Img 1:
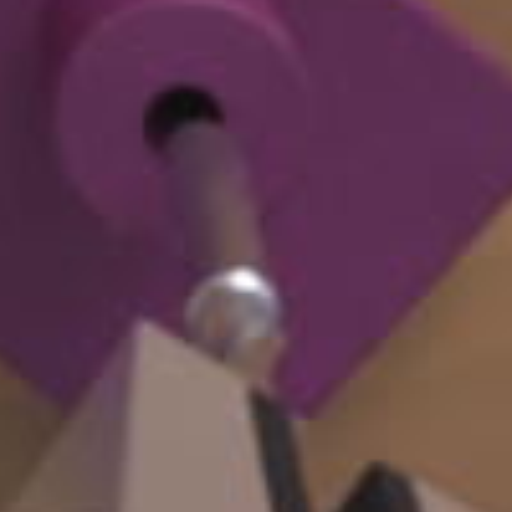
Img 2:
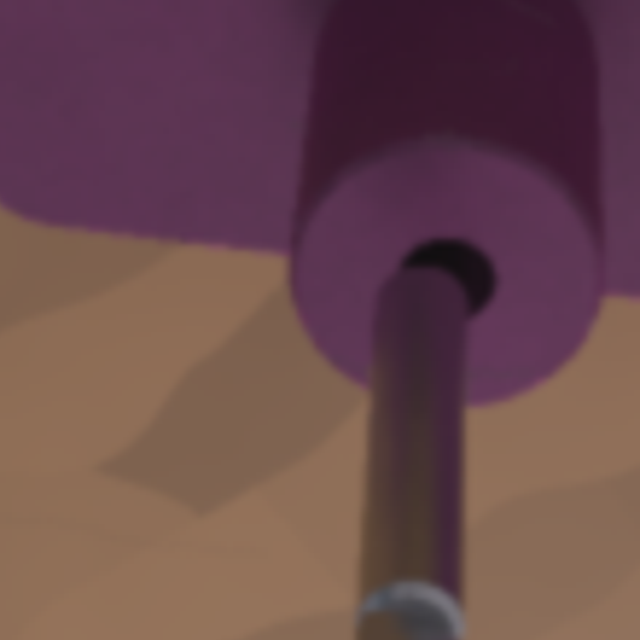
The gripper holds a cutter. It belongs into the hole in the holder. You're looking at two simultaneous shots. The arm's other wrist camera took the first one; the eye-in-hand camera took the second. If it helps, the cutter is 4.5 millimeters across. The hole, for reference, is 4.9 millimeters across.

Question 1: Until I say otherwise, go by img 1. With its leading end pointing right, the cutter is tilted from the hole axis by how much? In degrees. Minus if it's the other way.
2
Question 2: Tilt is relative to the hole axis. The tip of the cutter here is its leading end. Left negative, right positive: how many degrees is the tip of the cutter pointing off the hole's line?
2°
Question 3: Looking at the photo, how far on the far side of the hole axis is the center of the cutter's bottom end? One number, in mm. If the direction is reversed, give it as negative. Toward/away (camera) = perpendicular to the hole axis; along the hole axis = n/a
1.3
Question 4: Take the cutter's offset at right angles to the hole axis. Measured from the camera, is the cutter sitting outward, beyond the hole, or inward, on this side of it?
Outward
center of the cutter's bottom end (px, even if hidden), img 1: (199, 156)
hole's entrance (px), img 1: (183, 124)
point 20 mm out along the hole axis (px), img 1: (215, 223)
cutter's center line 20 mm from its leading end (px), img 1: (223, 268)
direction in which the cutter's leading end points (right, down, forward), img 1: [0.00, -0.32, 0.95]
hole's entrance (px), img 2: (447, 281)
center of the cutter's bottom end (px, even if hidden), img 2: (421, 302)
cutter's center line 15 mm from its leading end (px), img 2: (415, 469)
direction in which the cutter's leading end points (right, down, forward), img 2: [0.00, -0.55, 0.84]
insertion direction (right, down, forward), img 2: [0.01, -0.58, 0.82]
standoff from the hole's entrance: 3.0 mm
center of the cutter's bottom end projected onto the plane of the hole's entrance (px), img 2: (423, 270)
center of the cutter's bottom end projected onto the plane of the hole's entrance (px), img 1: (195, 142)
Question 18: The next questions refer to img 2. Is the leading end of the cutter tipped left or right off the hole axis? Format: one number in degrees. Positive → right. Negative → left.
-1
